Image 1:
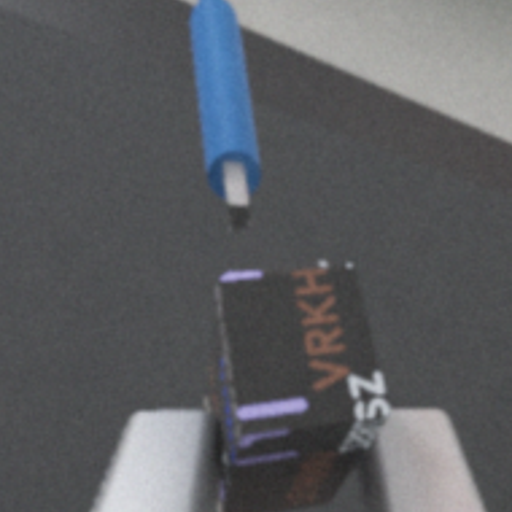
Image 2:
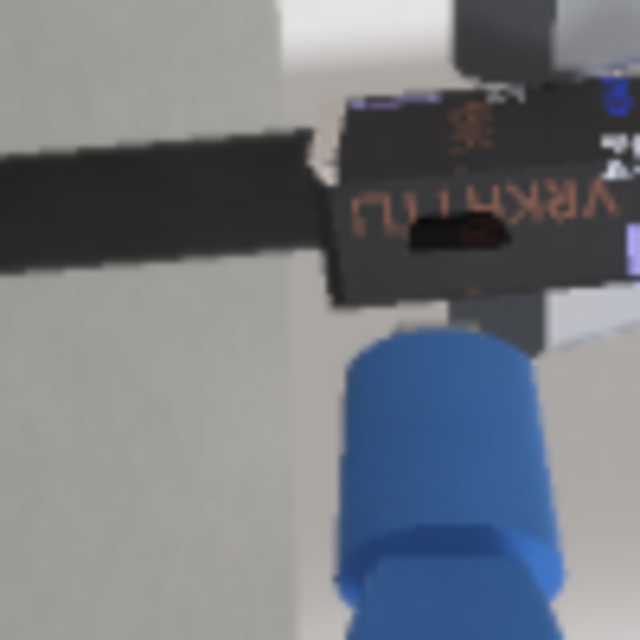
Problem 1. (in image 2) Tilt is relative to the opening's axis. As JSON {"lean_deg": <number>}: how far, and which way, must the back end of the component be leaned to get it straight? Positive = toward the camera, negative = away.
{"lean_deg": -2}
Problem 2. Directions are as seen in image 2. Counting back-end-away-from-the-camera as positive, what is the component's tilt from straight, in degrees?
-2 degrees
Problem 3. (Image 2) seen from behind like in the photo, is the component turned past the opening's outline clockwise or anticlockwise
clockwise
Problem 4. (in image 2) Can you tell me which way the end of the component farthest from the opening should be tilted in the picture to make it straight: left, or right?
Left
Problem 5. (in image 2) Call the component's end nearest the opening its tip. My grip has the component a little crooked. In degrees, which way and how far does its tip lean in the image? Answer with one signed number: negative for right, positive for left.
3°
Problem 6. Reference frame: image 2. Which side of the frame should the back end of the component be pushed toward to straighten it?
Left
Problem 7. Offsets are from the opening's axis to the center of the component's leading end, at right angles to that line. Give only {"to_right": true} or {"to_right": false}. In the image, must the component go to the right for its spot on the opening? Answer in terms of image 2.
{"to_right": true}
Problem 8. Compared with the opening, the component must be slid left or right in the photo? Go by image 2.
Right
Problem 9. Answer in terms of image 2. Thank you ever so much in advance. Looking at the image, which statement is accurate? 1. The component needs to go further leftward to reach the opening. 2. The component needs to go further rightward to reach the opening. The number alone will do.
2
